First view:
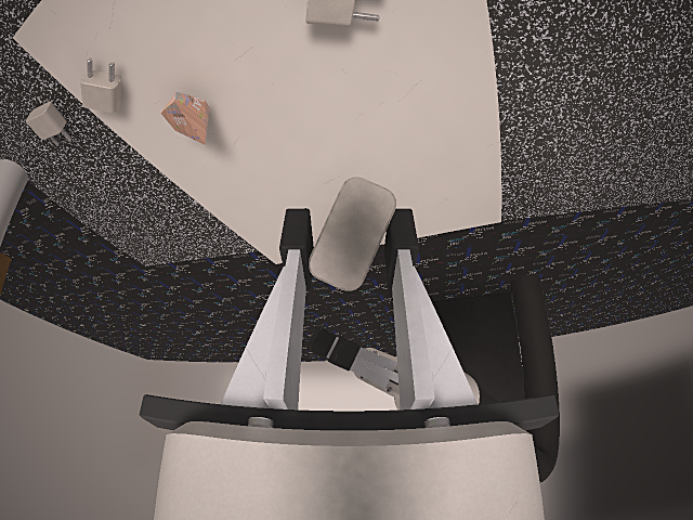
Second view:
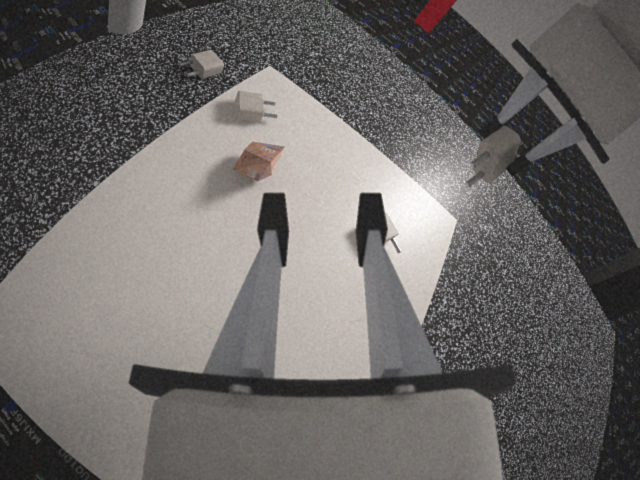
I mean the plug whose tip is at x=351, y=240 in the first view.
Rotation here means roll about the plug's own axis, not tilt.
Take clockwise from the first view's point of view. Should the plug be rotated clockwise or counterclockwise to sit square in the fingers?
counterclockwise
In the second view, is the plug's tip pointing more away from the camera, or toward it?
toward
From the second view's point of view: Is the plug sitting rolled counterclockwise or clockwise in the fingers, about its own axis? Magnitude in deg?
24° counterclockwise
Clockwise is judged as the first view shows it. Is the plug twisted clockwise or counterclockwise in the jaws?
clockwise
